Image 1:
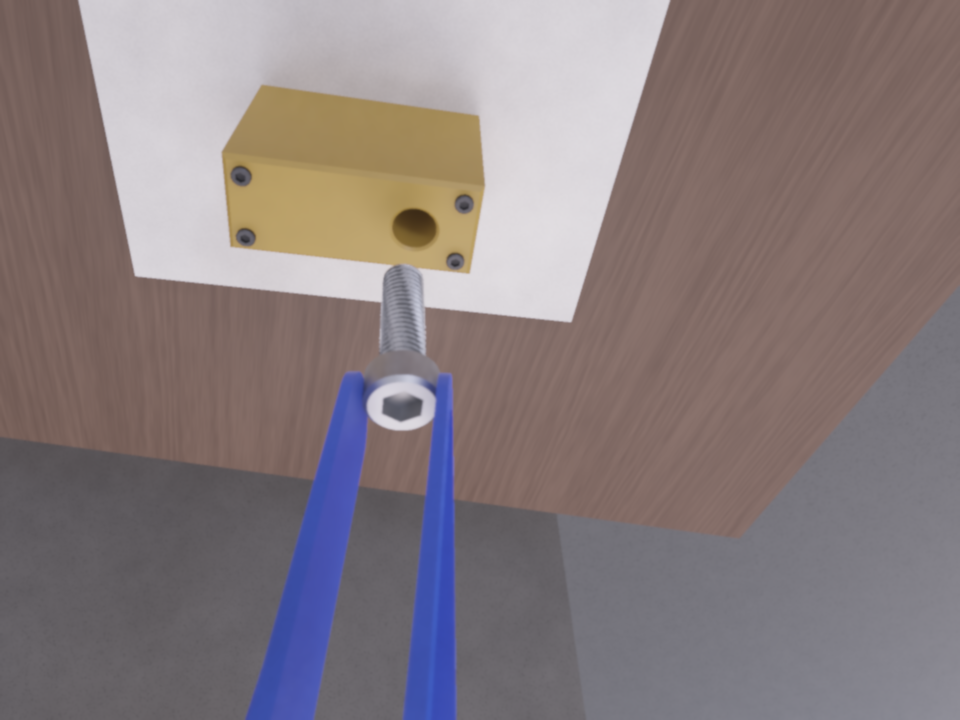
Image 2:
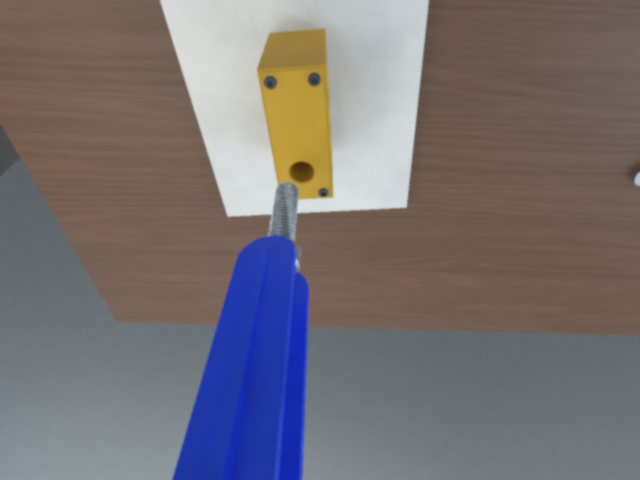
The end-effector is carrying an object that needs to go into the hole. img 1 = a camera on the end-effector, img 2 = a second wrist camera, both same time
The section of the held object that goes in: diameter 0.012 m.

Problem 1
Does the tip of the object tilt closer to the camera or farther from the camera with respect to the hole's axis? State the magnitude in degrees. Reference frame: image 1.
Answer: 1° closer
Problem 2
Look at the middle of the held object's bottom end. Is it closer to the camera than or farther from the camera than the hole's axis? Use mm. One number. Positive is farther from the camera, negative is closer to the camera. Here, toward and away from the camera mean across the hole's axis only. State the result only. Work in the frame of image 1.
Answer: 6.2
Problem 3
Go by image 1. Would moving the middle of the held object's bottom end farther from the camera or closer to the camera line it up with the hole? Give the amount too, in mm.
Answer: 6.2 mm closer
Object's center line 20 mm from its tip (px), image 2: [284, 217]
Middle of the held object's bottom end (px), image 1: [403, 279]
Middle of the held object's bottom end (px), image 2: [287, 190]
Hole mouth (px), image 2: [301, 172]
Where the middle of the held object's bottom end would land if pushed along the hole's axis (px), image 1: [406, 246]
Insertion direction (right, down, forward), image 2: [0.01, -0.69, 0.72]
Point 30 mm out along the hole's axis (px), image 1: [409, 286]
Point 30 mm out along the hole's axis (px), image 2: [299, 208]
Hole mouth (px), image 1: [414, 229]
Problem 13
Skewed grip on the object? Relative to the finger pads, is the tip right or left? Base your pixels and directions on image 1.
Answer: Left
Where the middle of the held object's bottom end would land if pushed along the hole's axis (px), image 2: [289, 170]
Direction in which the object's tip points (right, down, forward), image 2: [0.03, -0.73, 0.68]
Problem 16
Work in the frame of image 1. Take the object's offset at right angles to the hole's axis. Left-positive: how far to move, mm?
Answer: -2.0 mm
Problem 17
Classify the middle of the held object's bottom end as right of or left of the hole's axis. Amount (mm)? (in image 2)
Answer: 6.4 mm left
